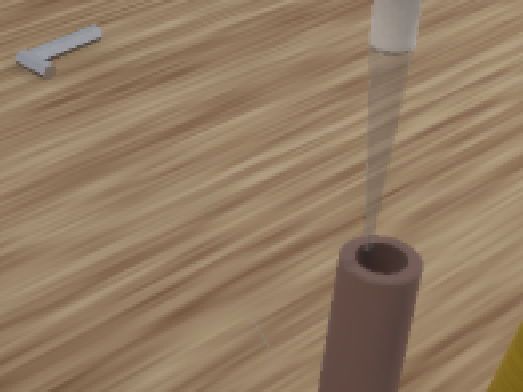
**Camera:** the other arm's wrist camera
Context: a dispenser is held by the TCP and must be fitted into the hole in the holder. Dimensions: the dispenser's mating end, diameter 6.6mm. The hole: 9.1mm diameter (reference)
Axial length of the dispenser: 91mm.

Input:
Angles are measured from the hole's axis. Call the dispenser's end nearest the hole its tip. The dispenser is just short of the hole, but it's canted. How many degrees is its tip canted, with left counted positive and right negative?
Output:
-2°

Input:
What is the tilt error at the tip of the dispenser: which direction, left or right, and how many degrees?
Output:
Right, 2°

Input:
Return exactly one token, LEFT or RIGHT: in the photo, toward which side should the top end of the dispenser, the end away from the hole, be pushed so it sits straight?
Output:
RIGHT

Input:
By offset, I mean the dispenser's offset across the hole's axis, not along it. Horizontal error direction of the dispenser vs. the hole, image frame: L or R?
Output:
L

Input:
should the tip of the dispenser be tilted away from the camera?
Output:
yes

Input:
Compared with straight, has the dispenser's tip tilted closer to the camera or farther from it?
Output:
Closer to the camera.

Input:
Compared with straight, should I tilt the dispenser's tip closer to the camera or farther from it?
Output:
Farther from the camera.
